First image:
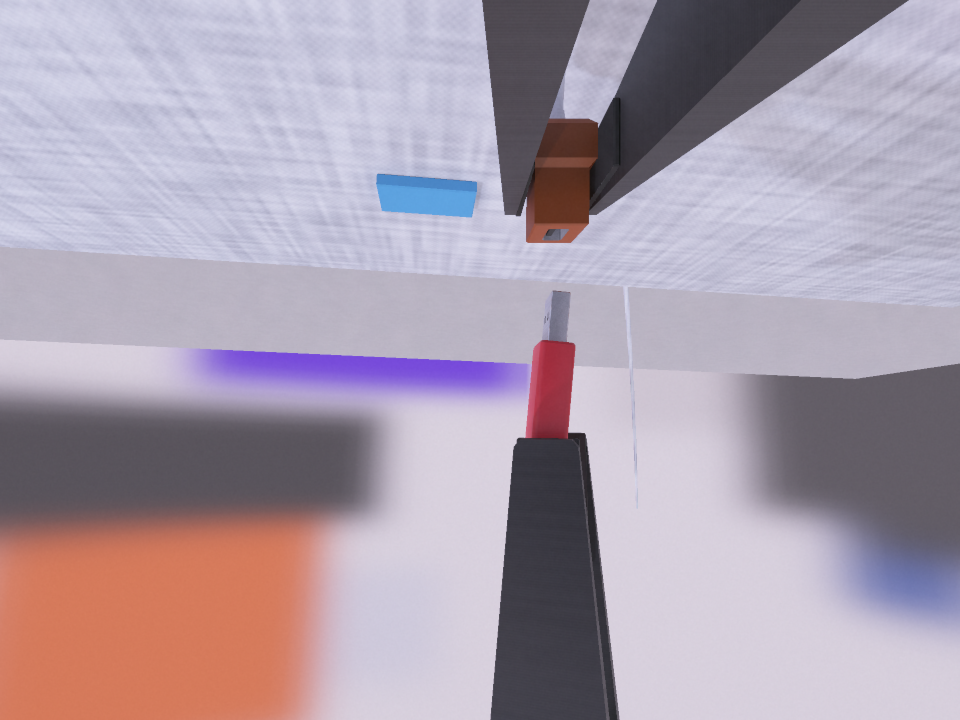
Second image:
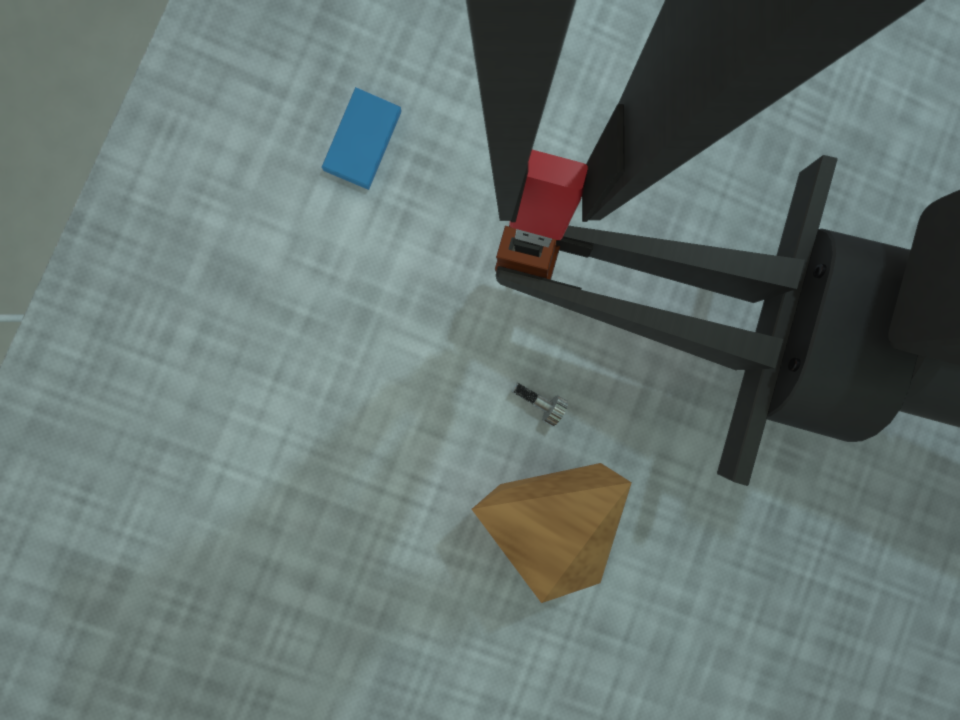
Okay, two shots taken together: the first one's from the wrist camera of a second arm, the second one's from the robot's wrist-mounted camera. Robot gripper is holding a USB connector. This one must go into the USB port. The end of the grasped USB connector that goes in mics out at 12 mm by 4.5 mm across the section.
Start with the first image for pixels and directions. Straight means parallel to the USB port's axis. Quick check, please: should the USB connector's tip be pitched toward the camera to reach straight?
Yes

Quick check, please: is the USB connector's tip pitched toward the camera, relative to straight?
No

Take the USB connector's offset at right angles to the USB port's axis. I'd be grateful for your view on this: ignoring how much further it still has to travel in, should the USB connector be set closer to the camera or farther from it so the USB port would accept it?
farther

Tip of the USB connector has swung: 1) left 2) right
2

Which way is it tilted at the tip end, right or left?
right

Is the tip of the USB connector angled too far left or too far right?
Too far right

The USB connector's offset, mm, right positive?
0.8 mm

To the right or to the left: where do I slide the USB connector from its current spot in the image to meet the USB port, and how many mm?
To the left, 0.8 mm
